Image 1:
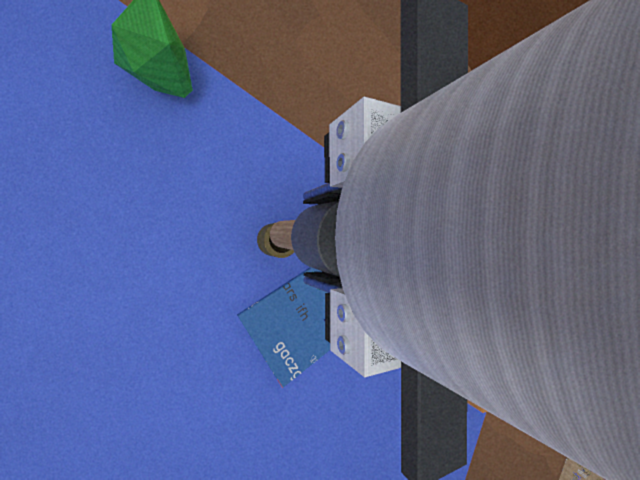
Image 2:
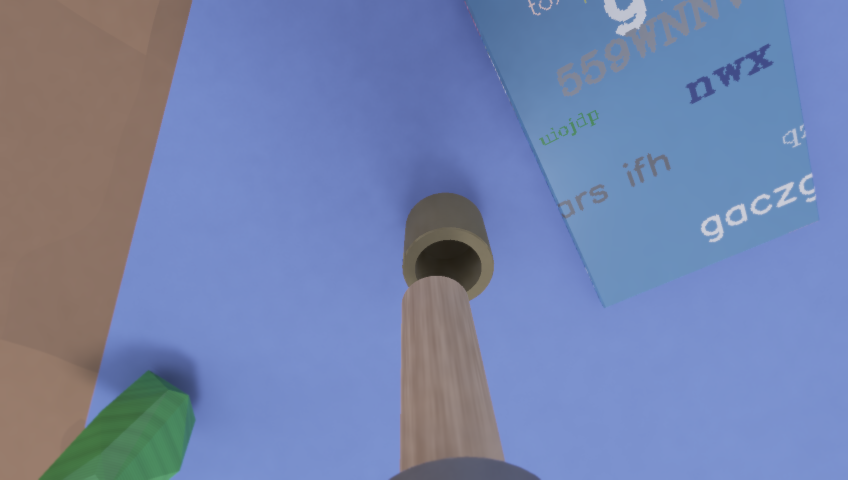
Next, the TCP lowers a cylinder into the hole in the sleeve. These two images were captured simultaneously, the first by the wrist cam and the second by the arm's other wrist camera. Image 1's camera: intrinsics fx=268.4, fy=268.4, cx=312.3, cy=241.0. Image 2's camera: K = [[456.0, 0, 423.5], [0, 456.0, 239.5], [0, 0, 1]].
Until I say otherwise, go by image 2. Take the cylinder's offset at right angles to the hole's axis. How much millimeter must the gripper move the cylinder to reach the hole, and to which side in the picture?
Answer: 3.8 mm to the right
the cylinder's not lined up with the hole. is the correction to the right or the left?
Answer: to the right
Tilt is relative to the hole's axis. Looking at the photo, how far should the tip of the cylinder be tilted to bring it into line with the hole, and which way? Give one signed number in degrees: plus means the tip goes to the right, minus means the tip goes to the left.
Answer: 2.3°
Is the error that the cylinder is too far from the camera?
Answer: Yes
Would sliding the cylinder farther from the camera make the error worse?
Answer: Yes
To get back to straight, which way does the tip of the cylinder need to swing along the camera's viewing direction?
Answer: Toward the camera
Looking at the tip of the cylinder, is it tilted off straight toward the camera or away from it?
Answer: Away
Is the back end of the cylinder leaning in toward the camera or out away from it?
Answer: toward
